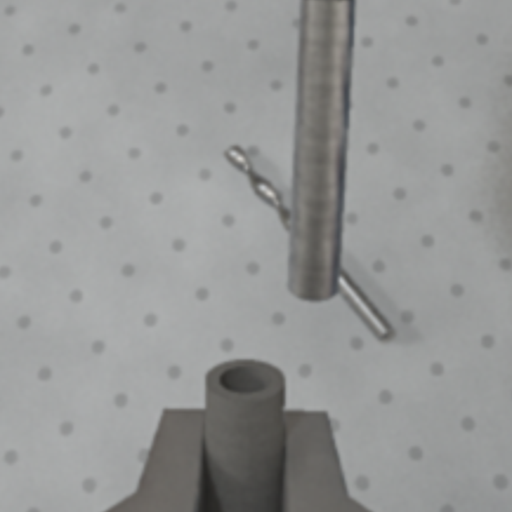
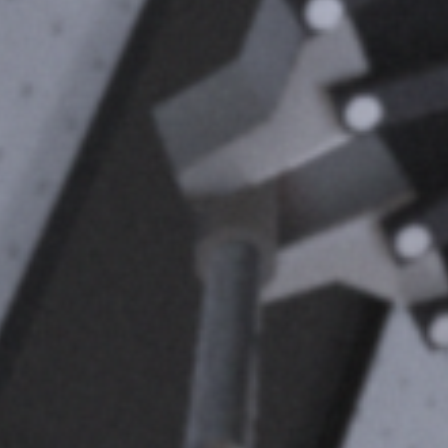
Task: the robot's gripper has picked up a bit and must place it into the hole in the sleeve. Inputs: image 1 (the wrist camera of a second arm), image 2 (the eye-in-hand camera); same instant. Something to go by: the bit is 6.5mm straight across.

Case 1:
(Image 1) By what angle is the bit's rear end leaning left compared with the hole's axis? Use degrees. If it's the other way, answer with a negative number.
-1.1

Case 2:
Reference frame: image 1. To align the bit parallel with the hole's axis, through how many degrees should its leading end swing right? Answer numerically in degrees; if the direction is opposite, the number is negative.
+1.1

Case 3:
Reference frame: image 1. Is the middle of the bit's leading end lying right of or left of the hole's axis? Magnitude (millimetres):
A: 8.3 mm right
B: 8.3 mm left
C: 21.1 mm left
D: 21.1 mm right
A

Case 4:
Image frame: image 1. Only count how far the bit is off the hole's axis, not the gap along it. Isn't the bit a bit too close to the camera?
Yes

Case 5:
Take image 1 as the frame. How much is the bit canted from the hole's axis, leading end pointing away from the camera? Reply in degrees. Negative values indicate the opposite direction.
-2.1

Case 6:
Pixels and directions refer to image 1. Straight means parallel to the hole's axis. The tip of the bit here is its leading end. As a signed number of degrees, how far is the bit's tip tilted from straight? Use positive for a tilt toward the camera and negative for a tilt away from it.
+2.1°
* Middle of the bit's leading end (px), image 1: (312, 293)
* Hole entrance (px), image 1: (245, 379)
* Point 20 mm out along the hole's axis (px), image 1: (247, 235)
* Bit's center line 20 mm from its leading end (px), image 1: (321, 136)
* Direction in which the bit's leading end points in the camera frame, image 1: [-0.04, 0.98, 0.20]
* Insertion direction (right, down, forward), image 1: [-0.02, 0.97, 0.23]
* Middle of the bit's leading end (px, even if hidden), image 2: (236, 263)
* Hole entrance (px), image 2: (236, 263)
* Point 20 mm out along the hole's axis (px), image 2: (234, 357)
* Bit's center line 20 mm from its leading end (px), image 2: (226, 365)
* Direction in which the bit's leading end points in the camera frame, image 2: [0.04, -0.42, 0.91]
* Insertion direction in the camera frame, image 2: [0.00, -0.42, 0.91]
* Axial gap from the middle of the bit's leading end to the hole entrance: 13.9 mm
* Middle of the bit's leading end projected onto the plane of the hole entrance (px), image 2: (238, 202)
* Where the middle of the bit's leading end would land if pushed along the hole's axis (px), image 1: (309, 394)
